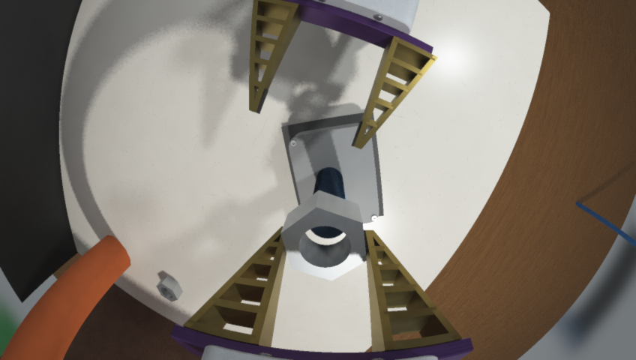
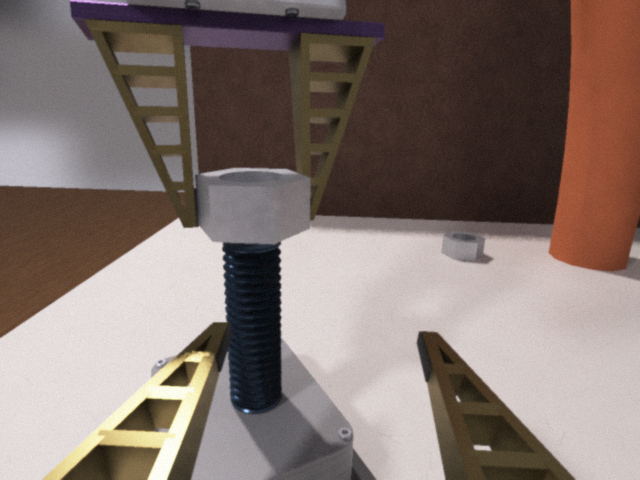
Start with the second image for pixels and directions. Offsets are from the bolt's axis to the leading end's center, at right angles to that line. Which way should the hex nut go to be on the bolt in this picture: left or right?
left
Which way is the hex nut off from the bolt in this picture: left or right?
right
